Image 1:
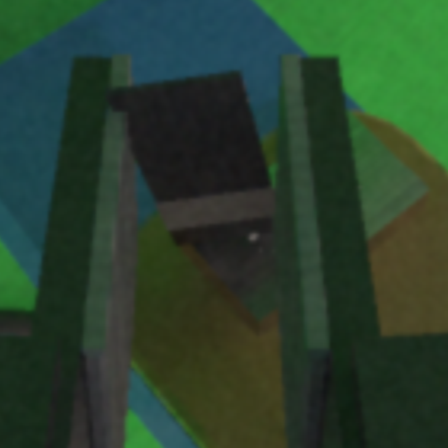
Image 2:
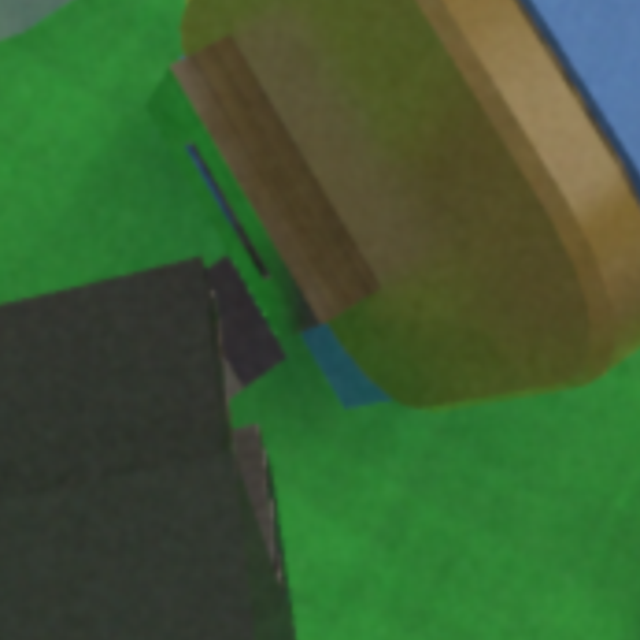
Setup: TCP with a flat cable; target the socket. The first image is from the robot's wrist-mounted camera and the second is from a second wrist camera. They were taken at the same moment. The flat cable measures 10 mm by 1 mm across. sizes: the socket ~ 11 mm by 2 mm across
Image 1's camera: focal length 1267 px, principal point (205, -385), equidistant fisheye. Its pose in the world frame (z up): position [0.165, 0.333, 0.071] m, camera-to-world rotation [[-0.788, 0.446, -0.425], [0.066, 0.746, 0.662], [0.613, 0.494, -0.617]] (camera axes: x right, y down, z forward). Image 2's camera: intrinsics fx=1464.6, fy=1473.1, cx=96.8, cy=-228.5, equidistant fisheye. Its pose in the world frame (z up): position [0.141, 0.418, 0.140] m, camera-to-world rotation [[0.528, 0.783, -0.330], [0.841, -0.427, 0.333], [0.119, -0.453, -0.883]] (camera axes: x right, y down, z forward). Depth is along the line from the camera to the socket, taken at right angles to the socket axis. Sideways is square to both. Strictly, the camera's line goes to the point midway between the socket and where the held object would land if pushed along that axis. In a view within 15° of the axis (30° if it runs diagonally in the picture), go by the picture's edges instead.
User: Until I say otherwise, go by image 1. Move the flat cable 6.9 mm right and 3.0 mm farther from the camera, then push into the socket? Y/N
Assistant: No. Tilt the flat cable's tail end 7 degrees right, pivoting on its tip. Roll it 33 degrees counterclockwise, as seen from its tail end. Then make that move, and slide it straight in.
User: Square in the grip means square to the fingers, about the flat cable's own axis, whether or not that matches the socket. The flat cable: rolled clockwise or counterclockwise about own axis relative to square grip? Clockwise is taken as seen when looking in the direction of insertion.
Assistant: Counterclockwise
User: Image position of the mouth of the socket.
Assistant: (306, 211)
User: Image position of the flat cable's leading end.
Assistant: (229, 234)
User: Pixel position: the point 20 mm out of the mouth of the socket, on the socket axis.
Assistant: (315, 115)
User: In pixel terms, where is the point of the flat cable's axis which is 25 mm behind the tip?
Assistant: (182, 110)
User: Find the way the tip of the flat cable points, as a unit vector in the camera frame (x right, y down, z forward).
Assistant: [0.16, 0.76, 0.63]
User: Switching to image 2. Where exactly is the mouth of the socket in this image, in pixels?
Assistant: (227, 209)
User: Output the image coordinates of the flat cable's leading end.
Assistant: (257, 307)
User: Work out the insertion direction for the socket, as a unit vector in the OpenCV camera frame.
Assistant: [0.87, -0.39, 0.32]
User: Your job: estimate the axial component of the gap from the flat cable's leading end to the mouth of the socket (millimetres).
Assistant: 1.1 mm
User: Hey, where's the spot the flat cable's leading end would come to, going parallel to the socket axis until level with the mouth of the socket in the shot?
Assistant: (270, 299)
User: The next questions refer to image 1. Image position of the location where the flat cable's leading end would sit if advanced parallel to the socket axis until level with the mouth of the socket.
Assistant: (229, 238)
